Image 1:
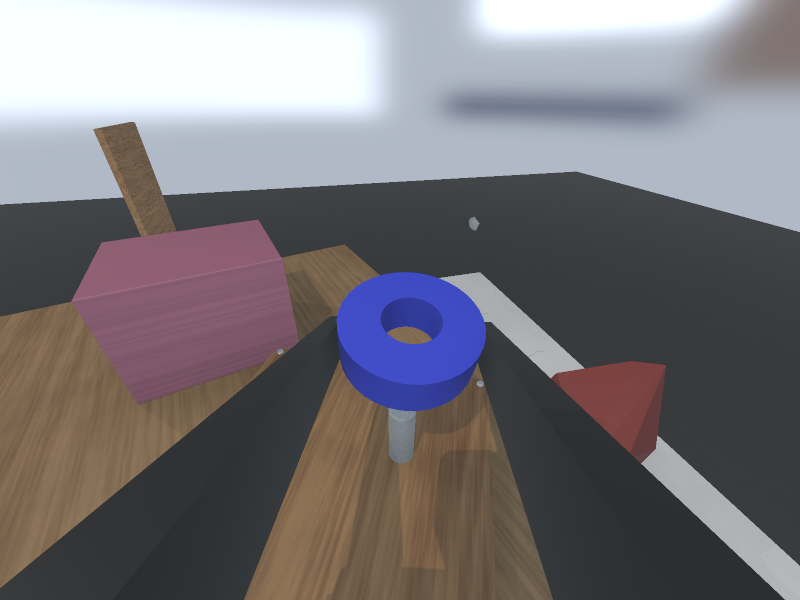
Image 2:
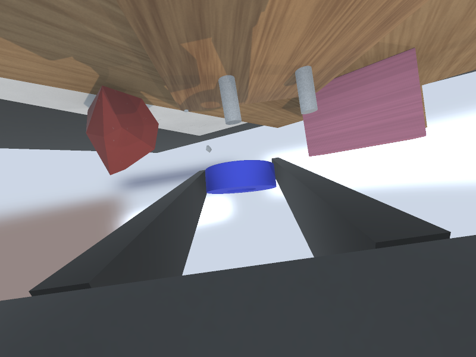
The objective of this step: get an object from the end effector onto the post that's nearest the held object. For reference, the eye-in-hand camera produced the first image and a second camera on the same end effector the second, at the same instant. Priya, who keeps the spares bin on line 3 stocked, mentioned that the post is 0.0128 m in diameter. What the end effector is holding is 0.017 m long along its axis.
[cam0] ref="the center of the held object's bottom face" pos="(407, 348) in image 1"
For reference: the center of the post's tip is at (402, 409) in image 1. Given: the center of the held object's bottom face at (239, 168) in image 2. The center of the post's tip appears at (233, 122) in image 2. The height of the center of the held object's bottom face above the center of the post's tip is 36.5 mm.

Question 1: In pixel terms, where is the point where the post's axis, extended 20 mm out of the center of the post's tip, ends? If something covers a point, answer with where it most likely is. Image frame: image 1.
(403, 379)

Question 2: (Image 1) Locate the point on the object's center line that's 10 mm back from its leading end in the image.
(409, 332)

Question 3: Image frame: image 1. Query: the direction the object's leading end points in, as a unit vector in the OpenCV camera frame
[-0.07, 0.72, 0.69]

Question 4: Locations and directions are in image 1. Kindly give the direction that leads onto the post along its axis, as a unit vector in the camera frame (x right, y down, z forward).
[-0.01, 0.84, 0.54]

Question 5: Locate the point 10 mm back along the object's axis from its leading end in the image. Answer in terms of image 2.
(240, 180)

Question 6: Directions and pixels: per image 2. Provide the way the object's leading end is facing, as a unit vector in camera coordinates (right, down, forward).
[-0.08, -0.99, 0.15]

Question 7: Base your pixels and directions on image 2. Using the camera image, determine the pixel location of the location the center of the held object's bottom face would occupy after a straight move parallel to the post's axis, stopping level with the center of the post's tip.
(231, 123)

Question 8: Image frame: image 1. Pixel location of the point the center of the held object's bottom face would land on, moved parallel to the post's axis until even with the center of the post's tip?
(405, 407)

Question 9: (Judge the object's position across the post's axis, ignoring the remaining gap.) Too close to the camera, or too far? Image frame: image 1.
Too far.

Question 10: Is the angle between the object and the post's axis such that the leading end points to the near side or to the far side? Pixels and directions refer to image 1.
far side

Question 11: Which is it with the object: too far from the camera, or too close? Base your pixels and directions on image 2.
Too far from the camera, 1.4 mm.
